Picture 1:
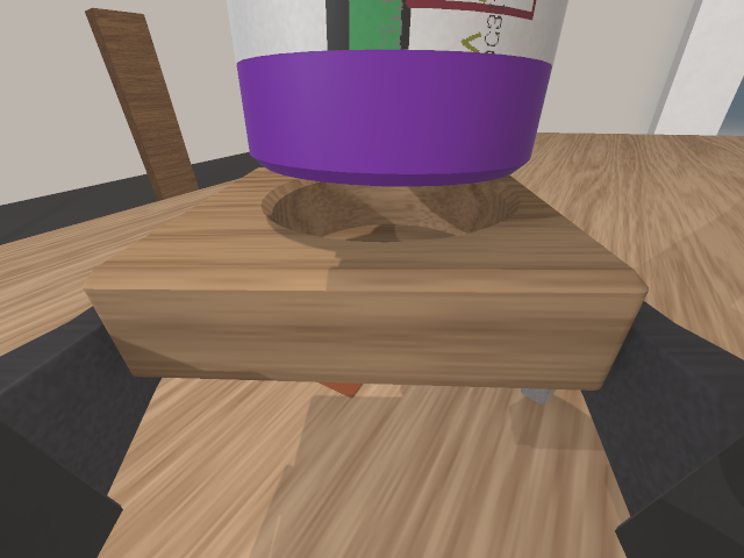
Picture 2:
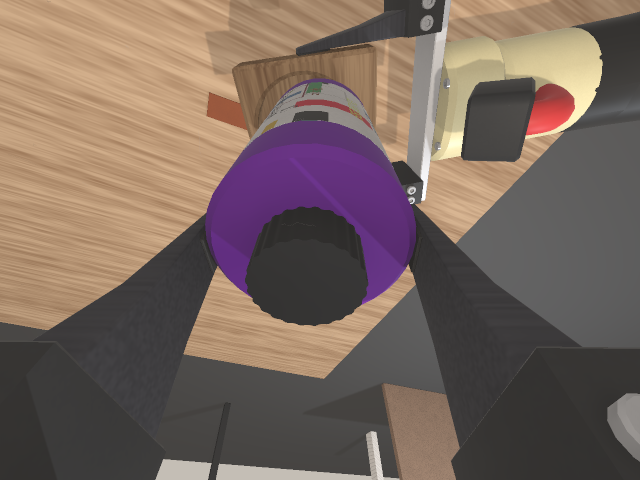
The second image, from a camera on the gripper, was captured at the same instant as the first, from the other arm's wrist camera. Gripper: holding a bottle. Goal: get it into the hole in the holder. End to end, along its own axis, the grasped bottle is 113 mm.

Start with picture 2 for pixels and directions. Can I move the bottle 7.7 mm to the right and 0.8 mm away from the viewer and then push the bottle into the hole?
No. That move goes the wrong way. Swing the bottle's rear end 3° to the right and 2° away from the viewer, pivoting on its leading end. Shift the bottle 7.7 mm to the left and 0.8 mm away from the viewer. Then slide it straight in.

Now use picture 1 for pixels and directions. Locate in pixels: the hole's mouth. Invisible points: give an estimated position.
(387,191)

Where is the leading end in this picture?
(386,160)

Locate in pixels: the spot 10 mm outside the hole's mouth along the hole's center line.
(387,146)

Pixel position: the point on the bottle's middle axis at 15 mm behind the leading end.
(390,72)

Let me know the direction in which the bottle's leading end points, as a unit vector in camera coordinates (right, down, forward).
[-0.01, 0.88, 0.47]

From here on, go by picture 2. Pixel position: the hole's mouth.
(305,130)

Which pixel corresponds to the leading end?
(319,133)

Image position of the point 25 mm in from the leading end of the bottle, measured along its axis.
(318,149)

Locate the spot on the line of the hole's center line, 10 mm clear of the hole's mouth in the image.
(305,136)

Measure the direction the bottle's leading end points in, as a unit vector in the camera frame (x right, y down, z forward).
[0.04, -0.60, 0.80]

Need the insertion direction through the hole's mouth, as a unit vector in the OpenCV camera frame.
[-0.01, -0.63, 0.78]

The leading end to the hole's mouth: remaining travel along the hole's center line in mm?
8.5 mm

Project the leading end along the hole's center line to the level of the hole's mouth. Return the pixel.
(319,128)

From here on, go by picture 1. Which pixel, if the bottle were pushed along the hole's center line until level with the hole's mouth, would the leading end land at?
(386,201)
